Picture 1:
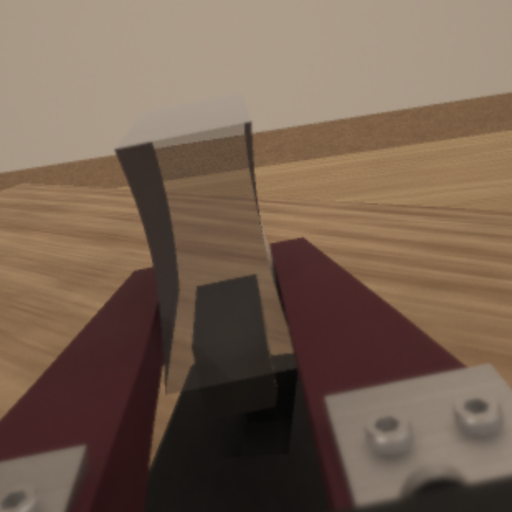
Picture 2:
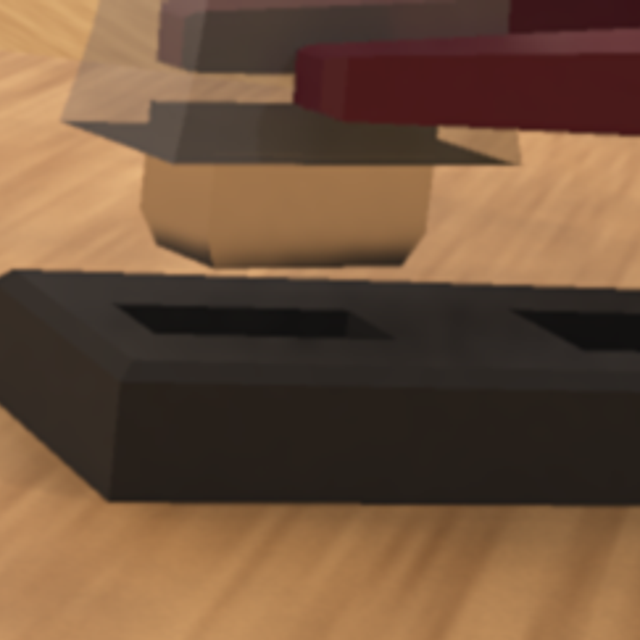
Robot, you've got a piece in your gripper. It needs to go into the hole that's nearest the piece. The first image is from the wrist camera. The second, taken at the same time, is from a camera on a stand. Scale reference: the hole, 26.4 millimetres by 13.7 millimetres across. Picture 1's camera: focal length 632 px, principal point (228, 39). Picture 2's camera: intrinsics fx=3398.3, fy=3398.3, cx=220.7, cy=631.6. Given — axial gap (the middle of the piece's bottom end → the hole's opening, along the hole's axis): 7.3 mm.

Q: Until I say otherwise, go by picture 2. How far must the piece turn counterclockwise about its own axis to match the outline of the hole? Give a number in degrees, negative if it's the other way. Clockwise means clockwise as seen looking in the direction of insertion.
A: -11
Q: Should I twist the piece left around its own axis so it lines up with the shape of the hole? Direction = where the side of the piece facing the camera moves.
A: Yes
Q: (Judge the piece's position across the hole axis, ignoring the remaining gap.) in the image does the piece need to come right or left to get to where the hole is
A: left
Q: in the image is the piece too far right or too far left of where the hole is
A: too far right
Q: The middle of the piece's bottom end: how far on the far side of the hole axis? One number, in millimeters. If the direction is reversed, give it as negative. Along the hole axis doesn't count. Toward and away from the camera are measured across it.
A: -1.6
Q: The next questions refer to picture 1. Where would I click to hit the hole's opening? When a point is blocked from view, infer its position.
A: (260, 409)
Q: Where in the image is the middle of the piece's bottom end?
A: (241, 377)
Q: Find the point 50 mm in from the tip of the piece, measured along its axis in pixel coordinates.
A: (191, 131)
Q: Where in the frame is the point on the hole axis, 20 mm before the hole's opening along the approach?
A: (240, 312)
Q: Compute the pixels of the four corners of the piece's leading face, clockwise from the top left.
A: (213, 353), (265, 343), (275, 406), (213, 419)
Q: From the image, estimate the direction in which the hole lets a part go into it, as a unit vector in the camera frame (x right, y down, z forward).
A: [0.20, 0.98, 0.03]
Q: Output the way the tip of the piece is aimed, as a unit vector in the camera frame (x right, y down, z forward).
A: [0.20, 0.98, 0.03]
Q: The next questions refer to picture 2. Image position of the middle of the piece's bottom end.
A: (279, 256)
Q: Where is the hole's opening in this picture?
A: (254, 321)
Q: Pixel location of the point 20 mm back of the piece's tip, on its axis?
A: (301, 58)
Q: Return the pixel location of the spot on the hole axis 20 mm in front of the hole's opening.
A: (275, 127)
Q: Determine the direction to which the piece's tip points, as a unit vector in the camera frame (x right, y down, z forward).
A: [-0.10, 0.95, 0.29]
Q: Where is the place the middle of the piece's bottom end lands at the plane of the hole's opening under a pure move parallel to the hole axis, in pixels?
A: (271, 326)
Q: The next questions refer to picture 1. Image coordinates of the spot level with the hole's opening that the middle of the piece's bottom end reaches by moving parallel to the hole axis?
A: (248, 413)
